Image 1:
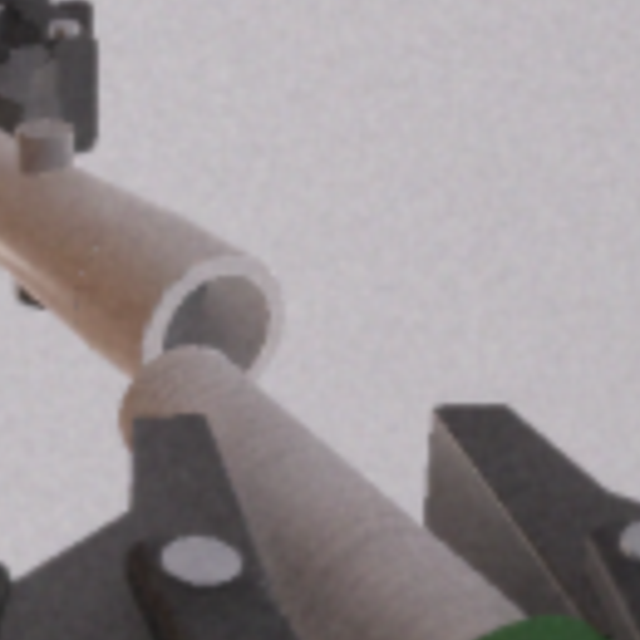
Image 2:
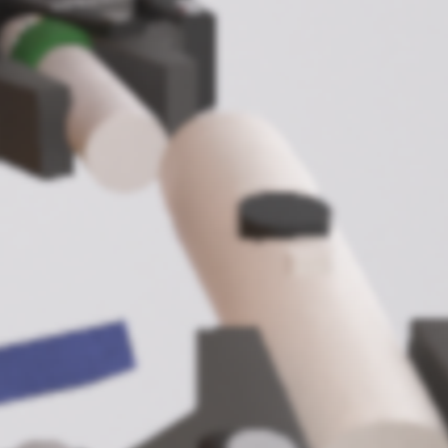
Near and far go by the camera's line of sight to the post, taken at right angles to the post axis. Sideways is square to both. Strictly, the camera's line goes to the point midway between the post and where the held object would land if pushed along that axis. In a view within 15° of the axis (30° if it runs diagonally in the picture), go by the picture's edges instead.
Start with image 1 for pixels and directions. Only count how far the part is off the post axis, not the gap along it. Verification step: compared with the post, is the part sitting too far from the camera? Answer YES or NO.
YES
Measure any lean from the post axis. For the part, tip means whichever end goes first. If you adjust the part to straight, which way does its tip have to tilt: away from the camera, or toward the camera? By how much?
Toward the camera, 7 degrees
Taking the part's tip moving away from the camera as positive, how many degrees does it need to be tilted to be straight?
-7°
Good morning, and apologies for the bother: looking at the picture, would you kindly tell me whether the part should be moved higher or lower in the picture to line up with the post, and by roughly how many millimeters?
Lower, by 7.2 mm
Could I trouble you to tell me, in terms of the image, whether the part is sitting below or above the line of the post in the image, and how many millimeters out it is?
Above, 7.2 mm
